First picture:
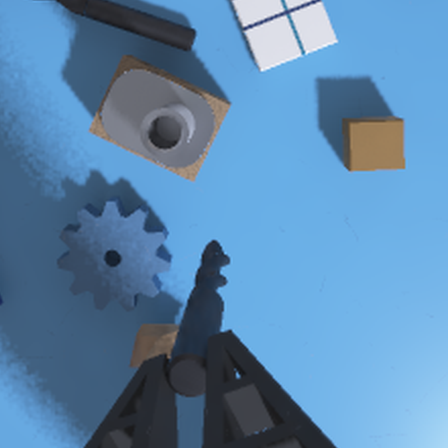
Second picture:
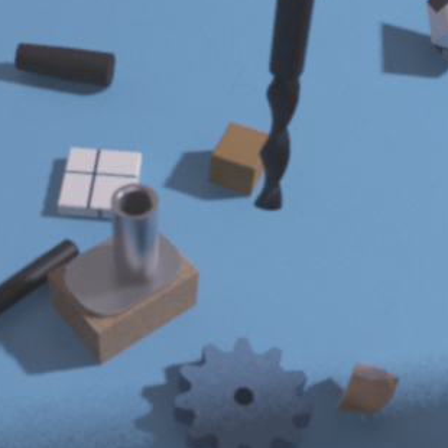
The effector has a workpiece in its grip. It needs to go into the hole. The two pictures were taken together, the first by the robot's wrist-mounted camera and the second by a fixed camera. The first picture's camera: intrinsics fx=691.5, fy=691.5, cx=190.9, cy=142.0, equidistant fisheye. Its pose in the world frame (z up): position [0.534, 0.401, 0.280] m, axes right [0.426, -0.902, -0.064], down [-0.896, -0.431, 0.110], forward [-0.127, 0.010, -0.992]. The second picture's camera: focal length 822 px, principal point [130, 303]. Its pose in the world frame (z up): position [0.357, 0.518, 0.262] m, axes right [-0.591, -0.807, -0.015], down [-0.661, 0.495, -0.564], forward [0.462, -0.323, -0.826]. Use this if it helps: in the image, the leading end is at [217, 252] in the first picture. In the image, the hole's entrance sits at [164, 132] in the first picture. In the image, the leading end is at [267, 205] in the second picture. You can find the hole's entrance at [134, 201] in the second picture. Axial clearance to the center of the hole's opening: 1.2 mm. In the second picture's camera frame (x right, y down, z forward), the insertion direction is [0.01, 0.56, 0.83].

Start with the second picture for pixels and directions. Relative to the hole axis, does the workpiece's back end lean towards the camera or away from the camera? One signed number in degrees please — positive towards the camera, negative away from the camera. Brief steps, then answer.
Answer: If it were straight, the workpiece would be seen about 42° from end-on
It's seen about 41° from end-on
Its back end leans 42 - 41 = 1° towards the camera, so its leading end points away from the camera
So: 1

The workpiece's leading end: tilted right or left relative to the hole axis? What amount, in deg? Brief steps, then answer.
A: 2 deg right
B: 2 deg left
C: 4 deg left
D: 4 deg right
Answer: Leading end at [267, 205]
50 mm back along its center line: [283, 87]
If it were straight, that would be at [289, 86]
The difference has a component of 6.3 px left
At about 3.64 px/mm, that's 6.3 / 3.64 = 1.7 mm
Its back end leans asin(1.7 / 50) = 2° that way, so its leading end points right
So: A

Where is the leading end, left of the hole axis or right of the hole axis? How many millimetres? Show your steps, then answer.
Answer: Leading end at [267, 205], hole at [134, 201]
Gap along the axis ≈ 1.2 mm
Pushed straight in, it lands at [267, 208]
Its miss has a component of 132.4 px right
Scale that way ≈ 3.04 px/mm
Offset = 132.4 / 3.04 = 43.6 mm
So: Right, 43.6 mm
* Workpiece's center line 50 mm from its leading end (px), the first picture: [207, 298]
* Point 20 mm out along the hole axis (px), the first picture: [157, 139]
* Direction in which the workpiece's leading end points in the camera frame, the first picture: [0.09, -0.08, 0.99]
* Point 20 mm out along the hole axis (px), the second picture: [134, 158]
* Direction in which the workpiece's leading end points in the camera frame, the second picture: [0.05, 0.56, 0.83]
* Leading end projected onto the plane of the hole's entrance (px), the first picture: [217, 251]

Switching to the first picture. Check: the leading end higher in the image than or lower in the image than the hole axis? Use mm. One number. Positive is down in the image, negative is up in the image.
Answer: 40.0

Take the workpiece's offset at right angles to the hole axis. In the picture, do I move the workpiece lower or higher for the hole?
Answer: Move it higher in the picture.

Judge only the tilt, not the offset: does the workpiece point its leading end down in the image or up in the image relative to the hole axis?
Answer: Down

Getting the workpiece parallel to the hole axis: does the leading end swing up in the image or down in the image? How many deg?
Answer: Up, 2 deg
